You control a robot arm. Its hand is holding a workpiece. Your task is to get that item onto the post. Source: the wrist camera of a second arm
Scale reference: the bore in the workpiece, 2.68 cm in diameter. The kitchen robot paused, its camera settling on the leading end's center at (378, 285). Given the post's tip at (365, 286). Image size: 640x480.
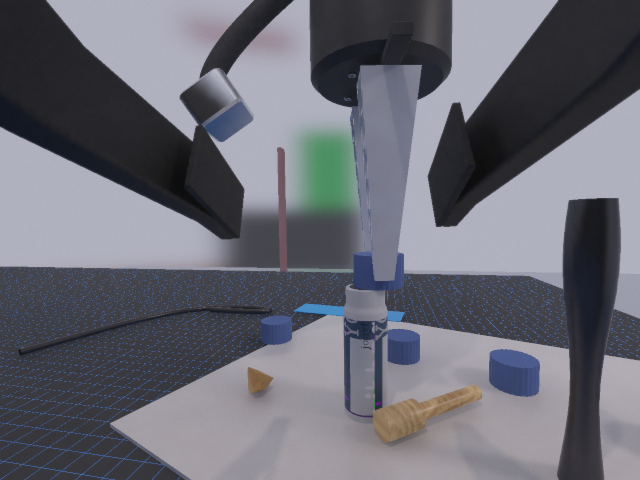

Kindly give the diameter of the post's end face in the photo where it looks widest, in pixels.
37 px
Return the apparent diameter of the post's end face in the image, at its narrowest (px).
8 px
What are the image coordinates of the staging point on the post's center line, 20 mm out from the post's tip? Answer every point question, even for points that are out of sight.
(365, 255)
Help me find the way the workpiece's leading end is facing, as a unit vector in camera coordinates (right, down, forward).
[0.01, 1.00, 0.06]
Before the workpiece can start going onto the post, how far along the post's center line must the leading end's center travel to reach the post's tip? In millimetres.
0.2 mm
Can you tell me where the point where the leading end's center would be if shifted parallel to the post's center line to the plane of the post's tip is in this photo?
(378, 285)
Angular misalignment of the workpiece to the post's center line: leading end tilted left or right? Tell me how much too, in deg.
0 deg
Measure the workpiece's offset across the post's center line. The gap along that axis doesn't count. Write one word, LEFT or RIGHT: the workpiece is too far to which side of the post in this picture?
RIGHT
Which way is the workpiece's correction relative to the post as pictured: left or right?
Left
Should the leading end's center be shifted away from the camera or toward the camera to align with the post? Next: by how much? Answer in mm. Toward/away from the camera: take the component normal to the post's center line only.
Can't tell exactly from this view: probably between 15.0 mm toward and 2.0 mm toward. A closer look or another angle would help.
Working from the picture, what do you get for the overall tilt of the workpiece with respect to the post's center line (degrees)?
0 deg
